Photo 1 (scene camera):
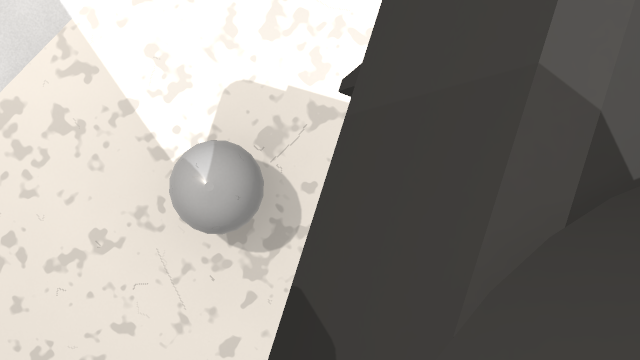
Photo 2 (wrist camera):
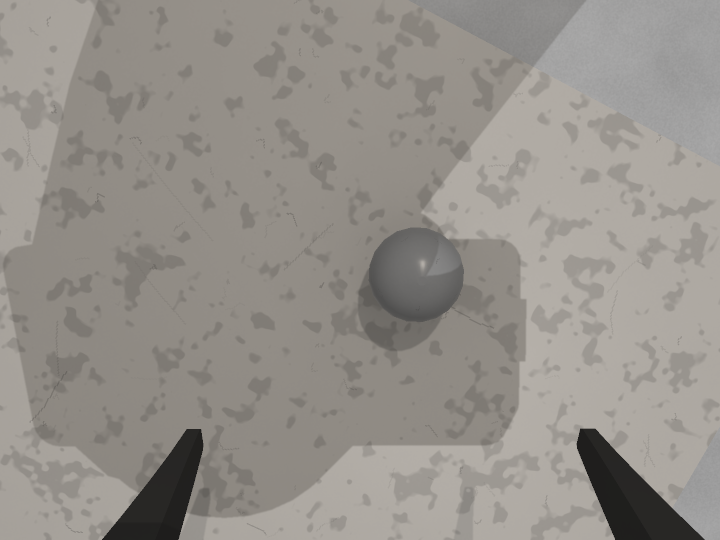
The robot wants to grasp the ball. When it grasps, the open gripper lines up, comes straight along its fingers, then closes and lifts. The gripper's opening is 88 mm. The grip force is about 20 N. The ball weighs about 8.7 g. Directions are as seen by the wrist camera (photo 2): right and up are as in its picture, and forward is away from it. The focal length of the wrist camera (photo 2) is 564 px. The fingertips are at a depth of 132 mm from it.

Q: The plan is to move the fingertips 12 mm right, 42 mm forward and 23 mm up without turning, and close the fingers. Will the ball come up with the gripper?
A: No
